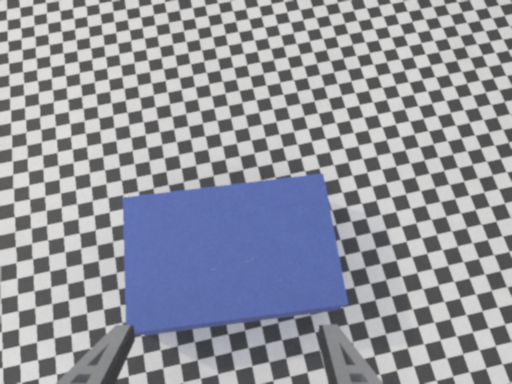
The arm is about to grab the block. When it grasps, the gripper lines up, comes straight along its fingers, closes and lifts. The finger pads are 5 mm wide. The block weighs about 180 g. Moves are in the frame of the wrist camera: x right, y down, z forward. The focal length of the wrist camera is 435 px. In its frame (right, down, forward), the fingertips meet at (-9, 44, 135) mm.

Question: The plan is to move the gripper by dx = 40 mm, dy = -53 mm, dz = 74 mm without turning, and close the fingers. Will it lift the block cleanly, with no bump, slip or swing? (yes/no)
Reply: no

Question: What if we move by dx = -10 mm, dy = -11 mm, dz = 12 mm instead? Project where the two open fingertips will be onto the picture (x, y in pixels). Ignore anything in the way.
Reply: (115, 288) and (284, 288)

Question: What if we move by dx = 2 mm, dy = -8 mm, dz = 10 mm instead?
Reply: (148, 298) and (318, 298)

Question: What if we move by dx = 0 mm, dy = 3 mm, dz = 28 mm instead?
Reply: (155, 315) and (308, 315)

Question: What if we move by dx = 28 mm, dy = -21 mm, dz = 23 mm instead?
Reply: (228, 255) and (385, 254)
